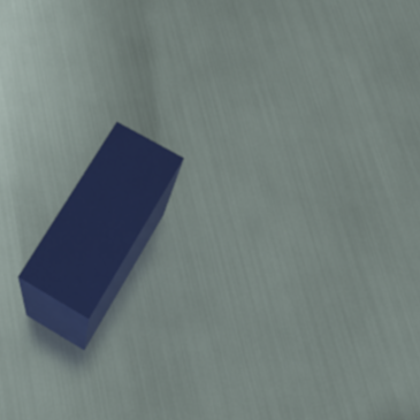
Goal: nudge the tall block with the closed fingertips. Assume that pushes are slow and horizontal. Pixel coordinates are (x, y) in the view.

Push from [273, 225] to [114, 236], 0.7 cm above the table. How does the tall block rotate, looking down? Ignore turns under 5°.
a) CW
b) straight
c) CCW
c
